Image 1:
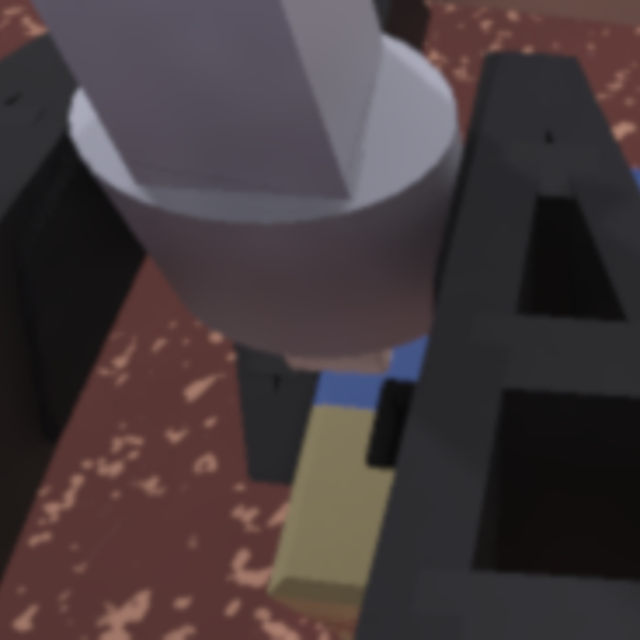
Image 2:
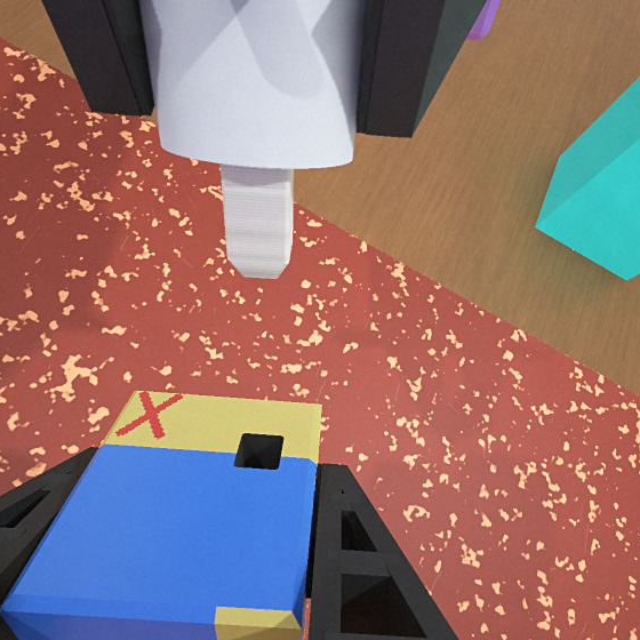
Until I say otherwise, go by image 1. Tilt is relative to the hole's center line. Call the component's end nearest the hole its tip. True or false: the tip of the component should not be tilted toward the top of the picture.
False
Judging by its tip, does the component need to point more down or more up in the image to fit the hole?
up
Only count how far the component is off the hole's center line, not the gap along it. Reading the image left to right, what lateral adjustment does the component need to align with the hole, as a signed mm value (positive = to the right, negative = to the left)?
+1.0 mm
